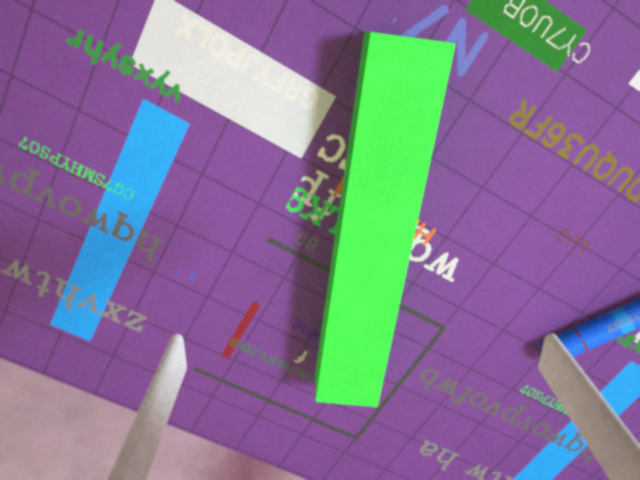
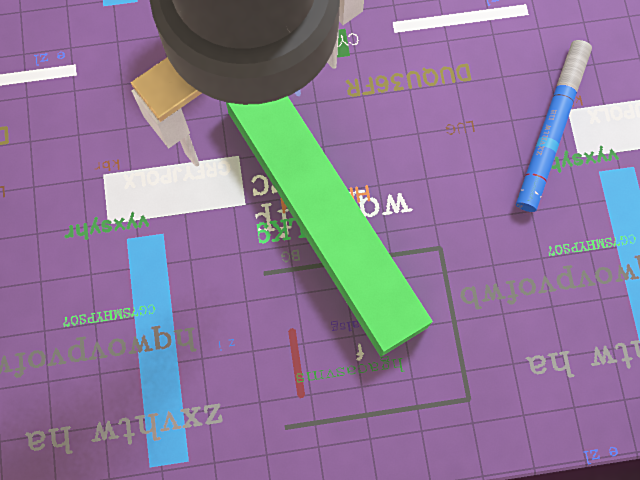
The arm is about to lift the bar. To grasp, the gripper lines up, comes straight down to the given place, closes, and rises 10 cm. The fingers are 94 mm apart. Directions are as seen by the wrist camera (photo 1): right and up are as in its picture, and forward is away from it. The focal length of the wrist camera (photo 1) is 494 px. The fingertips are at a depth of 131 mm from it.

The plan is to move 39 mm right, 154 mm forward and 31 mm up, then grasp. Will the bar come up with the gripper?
Yes

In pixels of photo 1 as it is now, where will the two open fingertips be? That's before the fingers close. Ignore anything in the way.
(325, 238) and (488, 238)

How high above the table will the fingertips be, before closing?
16 mm

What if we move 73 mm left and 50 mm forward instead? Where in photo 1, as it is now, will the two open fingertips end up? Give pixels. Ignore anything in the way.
(24, 320) and (281, 320)

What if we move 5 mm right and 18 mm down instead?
(205, 421) and (560, 420)

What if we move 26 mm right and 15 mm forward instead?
(286, 340) and (605, 339)

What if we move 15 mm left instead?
(129, 351) and (484, 351)

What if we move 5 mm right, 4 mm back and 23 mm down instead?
(199, 447) and (565, 445)

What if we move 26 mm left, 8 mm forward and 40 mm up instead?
(99, 203) and (433, 204)

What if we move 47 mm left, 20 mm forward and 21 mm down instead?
(50, 405) and (358, 405)
